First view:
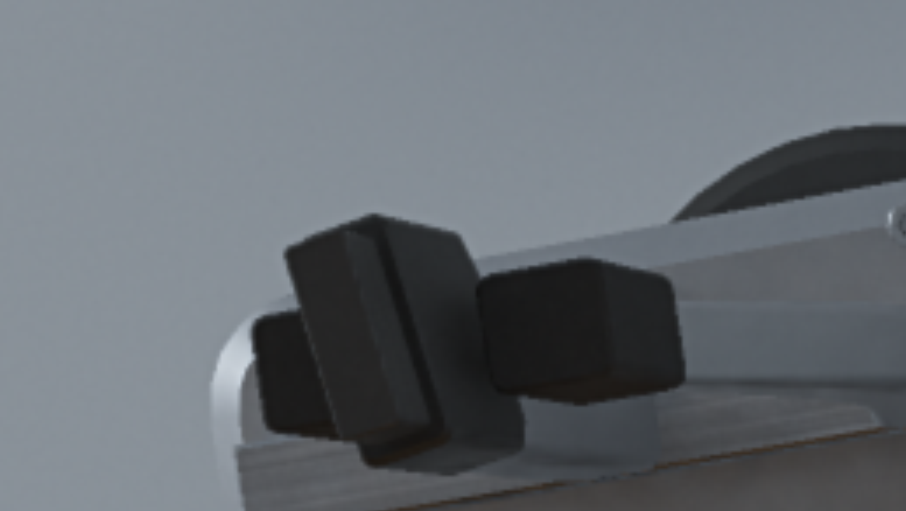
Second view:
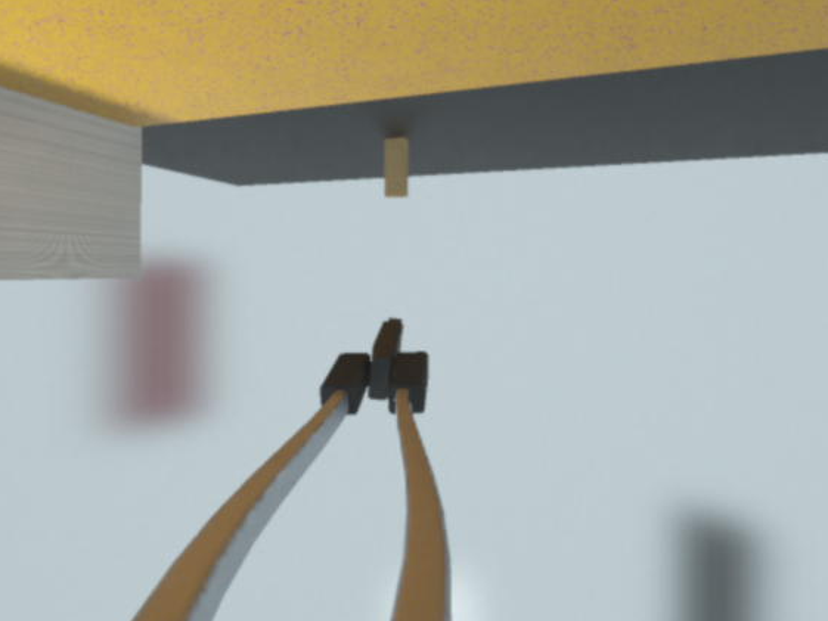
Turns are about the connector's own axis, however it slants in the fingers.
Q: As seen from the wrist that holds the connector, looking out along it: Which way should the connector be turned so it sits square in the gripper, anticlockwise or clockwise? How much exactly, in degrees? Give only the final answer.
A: anticlockwise, 9 degrees
